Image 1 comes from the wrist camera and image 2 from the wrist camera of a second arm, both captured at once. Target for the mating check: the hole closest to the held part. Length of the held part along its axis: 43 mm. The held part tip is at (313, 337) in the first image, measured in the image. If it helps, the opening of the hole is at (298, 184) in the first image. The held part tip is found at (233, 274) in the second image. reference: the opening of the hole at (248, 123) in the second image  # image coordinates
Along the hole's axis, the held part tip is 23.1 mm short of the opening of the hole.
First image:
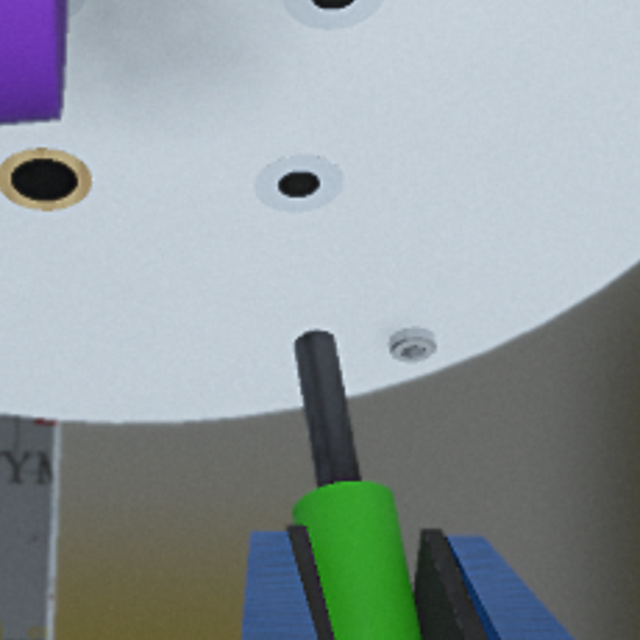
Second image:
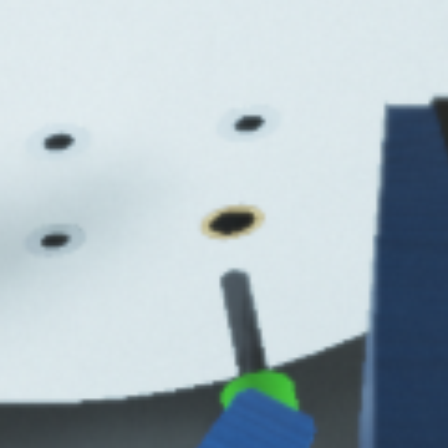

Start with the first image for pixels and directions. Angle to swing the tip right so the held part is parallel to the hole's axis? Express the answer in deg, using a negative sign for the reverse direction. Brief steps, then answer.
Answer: Tip at (313, 337)
30 mm back along its center line: (364, 630)
If it were straight, that would be at (329, 633)
The difference has a component of 36.1 px right
At about 11.93 px/mm, that's 36.1 / 11.93 = 3.0 mm
Its tail end leans asin(3.0 / 30) = 6° that way, so its tip points left
Answer: 6
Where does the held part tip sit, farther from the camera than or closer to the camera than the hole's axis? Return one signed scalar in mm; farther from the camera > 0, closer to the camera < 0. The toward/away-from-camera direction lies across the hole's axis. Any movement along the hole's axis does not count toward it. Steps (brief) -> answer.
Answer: The first image: tip at (313, 337), hole at (298, 184)
The second image: tip at (233, 274), hole at (248, 123)
Let g be the gap along the axis, d the offset away from the first image's camera, and s the offset to the right in the first image
s ≈ 0.7 mm
In the first image it looks 14.1 mm out along the axis: 0.78 g + 0.63 d = 14.1
In the second image it looks -6.0 mm across the axis (right is positive): 1.0 d + 0.05 s = -6.0
Solving: g = 23.0 mm, d = -6.0 mm
Answer: -6.0
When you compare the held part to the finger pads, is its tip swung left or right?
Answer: Left
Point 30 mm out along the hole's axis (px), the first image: (311, 434)
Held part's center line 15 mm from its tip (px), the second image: (253, 371)
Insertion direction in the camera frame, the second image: [-0.15, -0.82, 0.55]
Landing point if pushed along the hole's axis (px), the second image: (205, 128)
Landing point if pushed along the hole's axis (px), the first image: (303, 144)
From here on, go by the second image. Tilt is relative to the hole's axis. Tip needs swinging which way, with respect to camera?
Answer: Toward the camera.
